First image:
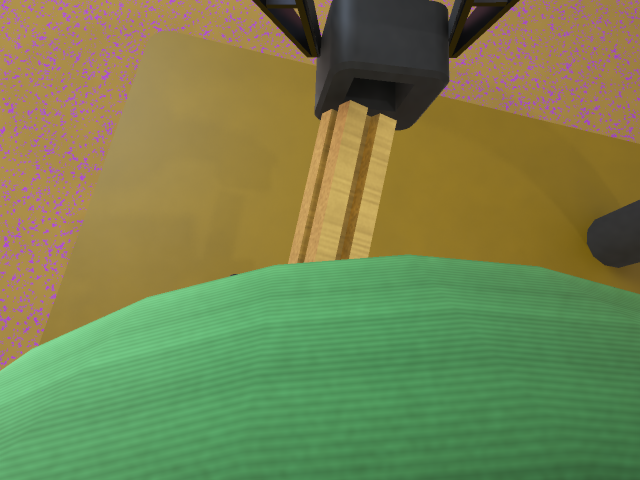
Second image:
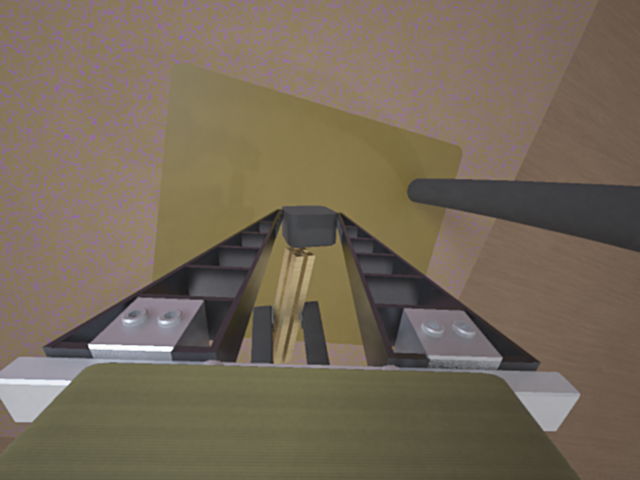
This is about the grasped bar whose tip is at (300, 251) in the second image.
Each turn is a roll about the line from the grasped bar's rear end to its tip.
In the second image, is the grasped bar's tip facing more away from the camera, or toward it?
Toward
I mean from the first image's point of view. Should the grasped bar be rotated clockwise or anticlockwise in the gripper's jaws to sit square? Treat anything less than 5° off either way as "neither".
Anticlockwise
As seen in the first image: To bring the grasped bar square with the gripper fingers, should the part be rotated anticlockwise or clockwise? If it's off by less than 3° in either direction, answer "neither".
Anticlockwise
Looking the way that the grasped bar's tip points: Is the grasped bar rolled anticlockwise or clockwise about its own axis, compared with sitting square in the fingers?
Clockwise
